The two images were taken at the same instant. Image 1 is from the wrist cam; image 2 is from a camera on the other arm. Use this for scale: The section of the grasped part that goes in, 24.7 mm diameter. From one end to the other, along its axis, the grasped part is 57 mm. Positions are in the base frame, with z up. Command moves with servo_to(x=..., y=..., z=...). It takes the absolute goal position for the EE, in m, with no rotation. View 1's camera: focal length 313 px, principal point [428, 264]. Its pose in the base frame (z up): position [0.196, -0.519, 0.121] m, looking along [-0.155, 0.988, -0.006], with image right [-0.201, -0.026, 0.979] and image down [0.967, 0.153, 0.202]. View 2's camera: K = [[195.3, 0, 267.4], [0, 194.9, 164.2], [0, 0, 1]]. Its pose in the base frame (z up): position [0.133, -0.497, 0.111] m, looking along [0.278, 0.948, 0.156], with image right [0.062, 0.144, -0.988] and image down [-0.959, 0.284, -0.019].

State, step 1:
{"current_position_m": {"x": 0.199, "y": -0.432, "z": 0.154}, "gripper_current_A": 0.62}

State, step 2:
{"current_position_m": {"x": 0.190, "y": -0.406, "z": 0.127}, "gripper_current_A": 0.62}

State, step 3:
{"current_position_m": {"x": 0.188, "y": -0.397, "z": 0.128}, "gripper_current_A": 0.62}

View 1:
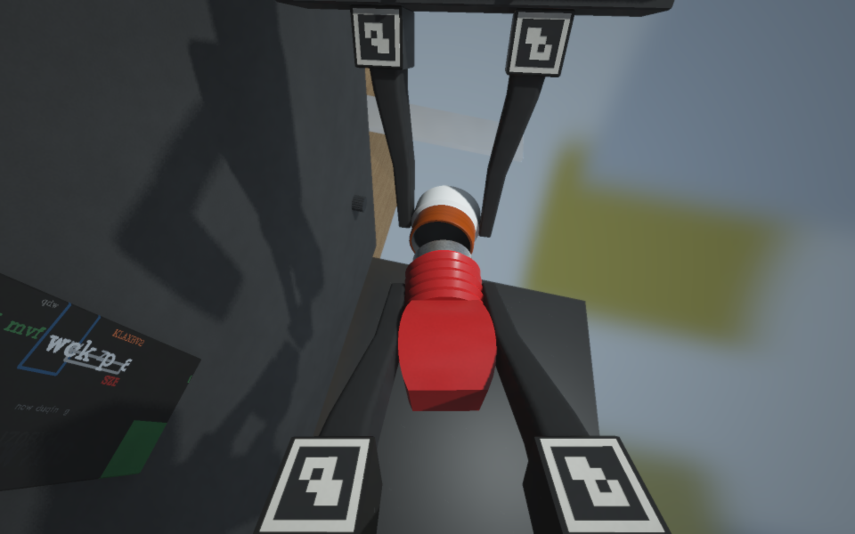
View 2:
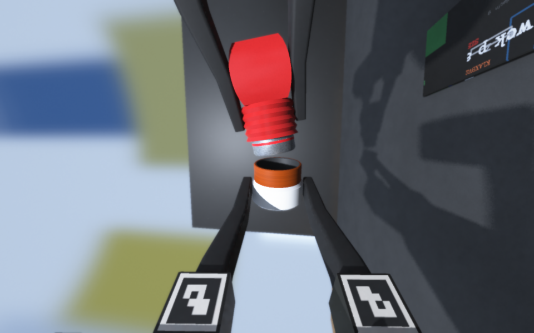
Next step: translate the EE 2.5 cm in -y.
servo_to(x=0.188, y=-0.422, z=0.128)

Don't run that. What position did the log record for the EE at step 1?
{"x": 0.199, "y": -0.432, "z": 0.154}

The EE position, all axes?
{"x": 0.188, "y": -0.397, "z": 0.128}

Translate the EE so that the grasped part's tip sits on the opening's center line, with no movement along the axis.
servo_to(x=0.187, y=-0.398, z=0.126)
